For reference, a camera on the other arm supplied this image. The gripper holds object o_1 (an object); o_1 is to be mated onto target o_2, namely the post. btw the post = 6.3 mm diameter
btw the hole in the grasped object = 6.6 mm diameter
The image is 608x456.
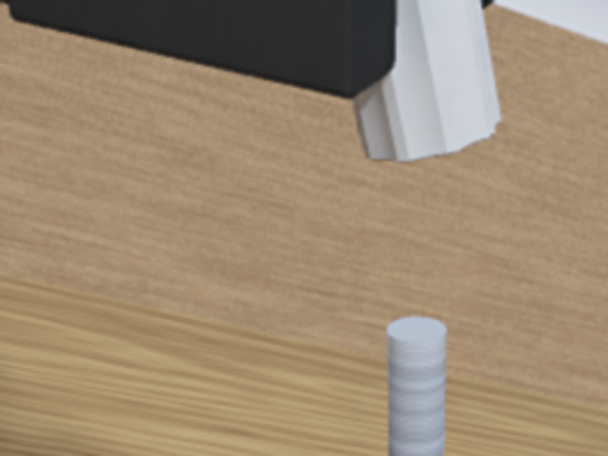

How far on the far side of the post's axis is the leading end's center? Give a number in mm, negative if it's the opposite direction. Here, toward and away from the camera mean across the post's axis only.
0
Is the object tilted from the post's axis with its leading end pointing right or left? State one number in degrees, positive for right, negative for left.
12
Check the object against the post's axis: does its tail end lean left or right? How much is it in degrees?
left, 12 degrees
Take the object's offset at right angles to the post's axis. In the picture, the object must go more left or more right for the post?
More left
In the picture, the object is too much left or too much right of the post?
Too much right
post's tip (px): (416, 329)
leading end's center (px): (431, 138)
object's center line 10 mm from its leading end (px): (410, 35)
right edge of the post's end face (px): (446, 329)
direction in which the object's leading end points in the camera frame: [0.21, 0.83, 0.52]
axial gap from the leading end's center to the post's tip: 20 mm
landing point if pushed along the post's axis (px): (429, 328)
